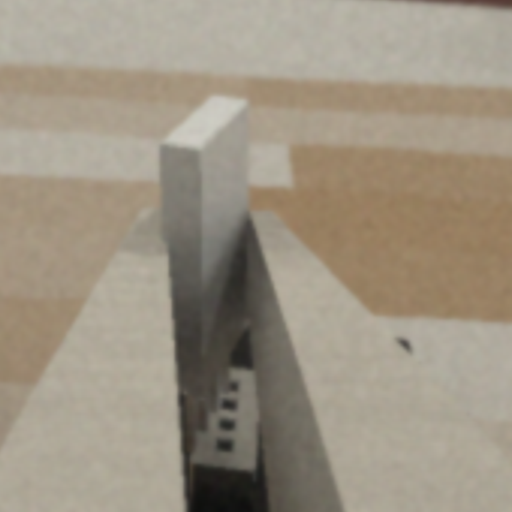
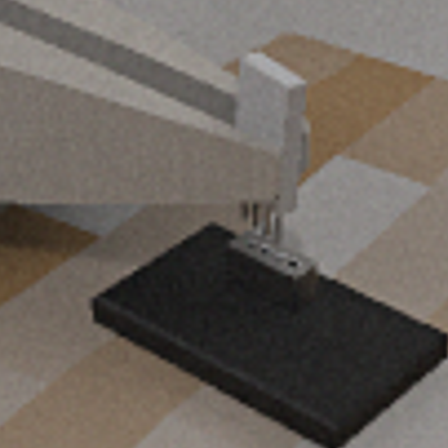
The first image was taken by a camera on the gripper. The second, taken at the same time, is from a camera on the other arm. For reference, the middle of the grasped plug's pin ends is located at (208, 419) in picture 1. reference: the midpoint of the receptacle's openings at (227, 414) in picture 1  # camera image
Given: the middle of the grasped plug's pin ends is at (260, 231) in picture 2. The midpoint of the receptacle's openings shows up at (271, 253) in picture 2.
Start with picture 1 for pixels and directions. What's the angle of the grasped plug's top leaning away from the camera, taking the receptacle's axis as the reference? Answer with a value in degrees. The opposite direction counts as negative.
0.2
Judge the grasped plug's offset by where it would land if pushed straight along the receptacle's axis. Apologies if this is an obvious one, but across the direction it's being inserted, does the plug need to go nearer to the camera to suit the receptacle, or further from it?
further
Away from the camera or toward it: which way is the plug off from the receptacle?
toward
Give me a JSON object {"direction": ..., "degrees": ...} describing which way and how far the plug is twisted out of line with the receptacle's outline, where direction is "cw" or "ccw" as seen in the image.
{"direction": "cw", "degrees": 15.7}
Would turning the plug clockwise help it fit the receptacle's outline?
No.
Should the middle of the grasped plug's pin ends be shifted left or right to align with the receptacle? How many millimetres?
2.1 mm right
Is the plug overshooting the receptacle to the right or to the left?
left
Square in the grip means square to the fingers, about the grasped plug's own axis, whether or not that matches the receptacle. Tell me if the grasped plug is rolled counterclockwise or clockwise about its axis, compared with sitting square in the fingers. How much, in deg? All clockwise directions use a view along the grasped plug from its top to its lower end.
24.6 degrees clockwise
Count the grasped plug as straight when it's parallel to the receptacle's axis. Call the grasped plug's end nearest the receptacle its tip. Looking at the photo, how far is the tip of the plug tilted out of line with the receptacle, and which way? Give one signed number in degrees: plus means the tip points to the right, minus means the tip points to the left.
2.7°
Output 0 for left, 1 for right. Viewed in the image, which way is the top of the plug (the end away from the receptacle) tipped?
0
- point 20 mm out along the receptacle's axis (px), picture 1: (235, 253)
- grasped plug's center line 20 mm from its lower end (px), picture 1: (207, 251)
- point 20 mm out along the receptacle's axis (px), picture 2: (276, 165)
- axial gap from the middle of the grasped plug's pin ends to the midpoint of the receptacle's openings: 2.3 mm
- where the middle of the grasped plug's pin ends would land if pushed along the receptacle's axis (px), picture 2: (260, 240)
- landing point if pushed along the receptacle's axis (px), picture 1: (208, 437)
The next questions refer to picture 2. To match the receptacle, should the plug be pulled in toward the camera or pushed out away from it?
Pulled in
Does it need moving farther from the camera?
No.
